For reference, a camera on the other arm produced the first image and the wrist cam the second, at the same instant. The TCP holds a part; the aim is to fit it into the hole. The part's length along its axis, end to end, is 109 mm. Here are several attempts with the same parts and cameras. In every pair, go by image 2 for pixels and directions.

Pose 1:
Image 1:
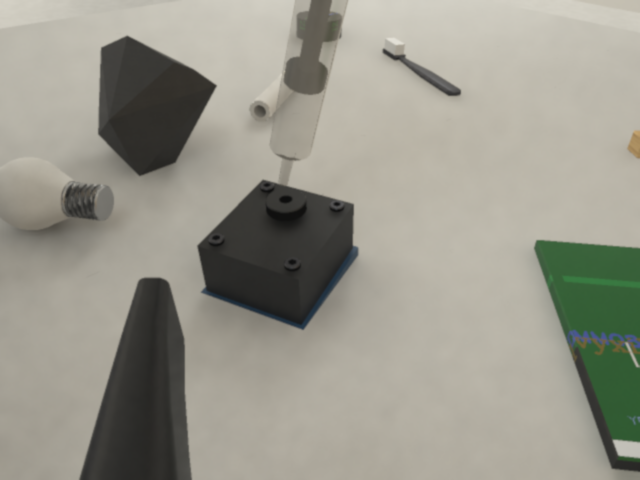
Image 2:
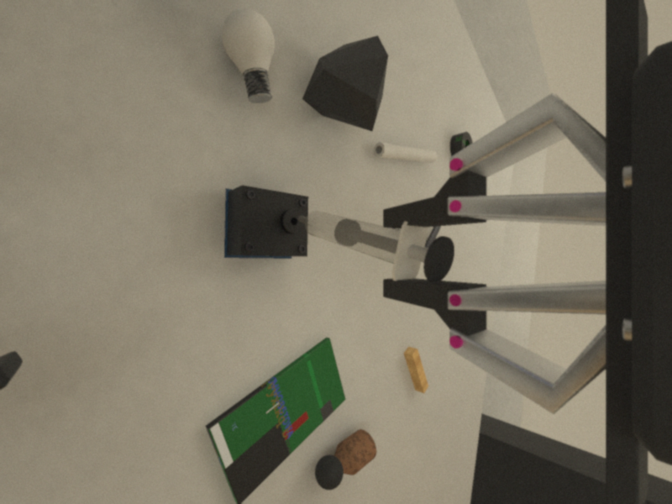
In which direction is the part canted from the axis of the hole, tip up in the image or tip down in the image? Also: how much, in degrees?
up, 14 degrees
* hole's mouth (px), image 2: (294, 221)
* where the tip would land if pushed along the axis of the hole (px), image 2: (294, 219)

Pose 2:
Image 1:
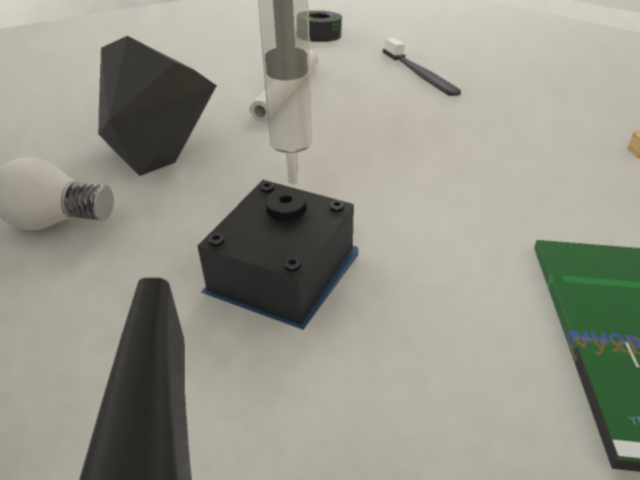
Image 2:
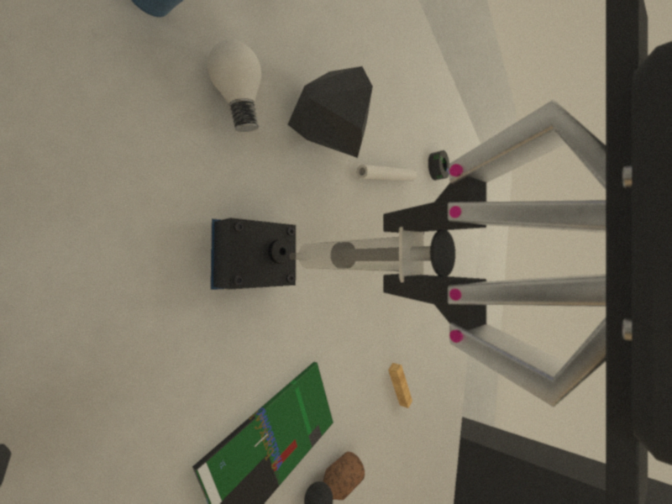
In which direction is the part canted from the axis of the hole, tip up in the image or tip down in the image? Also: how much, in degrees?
0 degrees
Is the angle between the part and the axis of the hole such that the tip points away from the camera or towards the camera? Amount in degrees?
0 degrees
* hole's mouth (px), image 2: (282, 251)
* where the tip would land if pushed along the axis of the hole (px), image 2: (284, 256)

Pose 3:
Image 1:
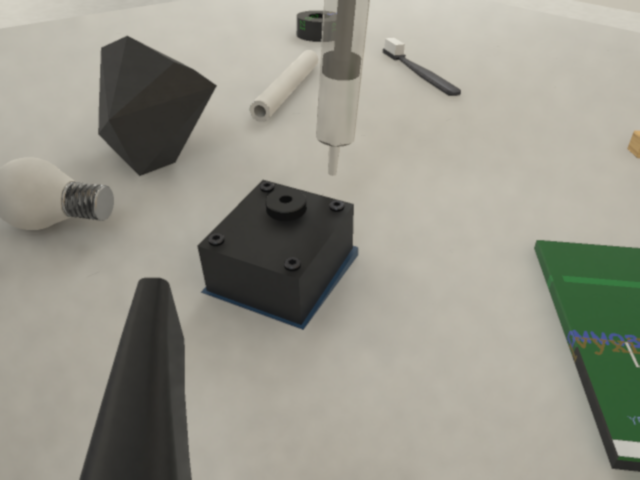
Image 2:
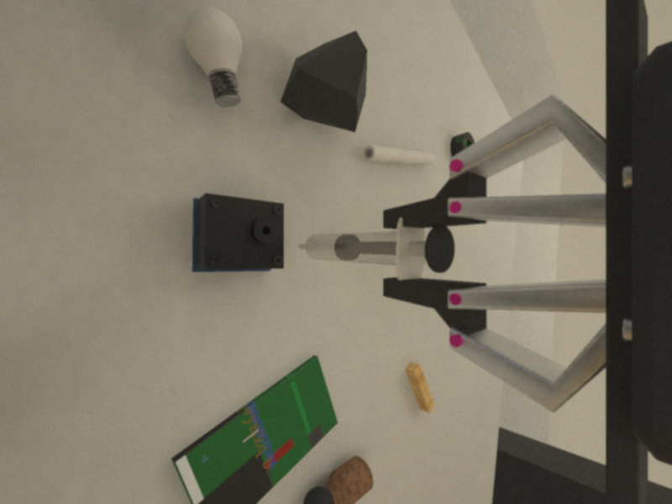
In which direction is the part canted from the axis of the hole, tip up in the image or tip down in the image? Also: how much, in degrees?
up, 4 degrees
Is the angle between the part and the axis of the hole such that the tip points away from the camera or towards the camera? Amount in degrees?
towards, 1 degree
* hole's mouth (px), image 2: (266, 230)
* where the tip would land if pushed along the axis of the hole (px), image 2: (300, 246)

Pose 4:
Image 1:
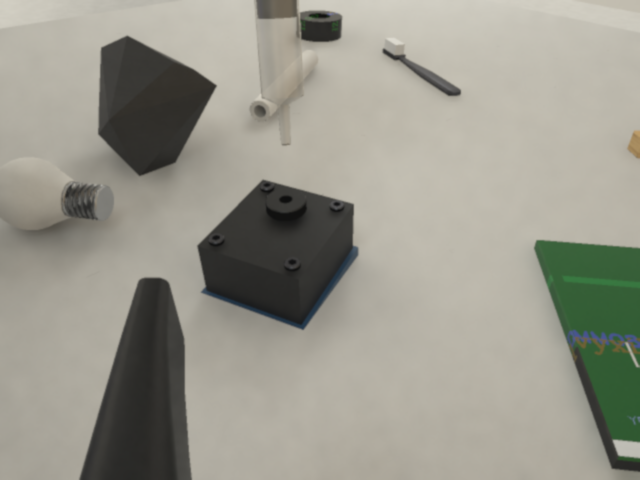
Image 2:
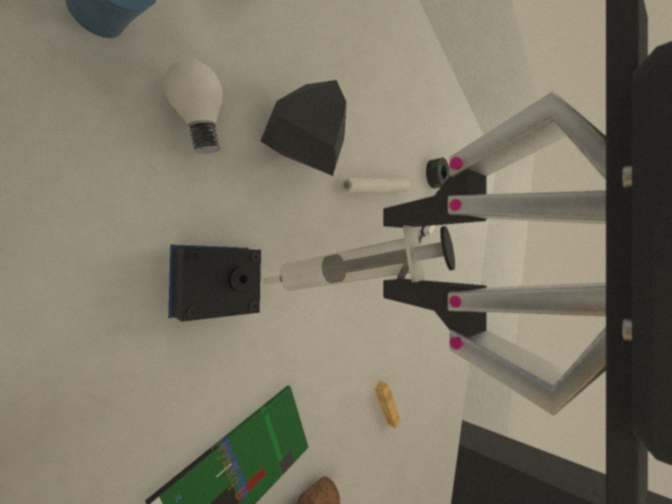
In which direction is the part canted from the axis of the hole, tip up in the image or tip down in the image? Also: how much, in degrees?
down, 14 degrees
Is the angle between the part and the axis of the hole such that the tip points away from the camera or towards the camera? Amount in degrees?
towards, 17 degrees
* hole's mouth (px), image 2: (243, 279)
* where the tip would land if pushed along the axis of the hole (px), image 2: (248, 278)
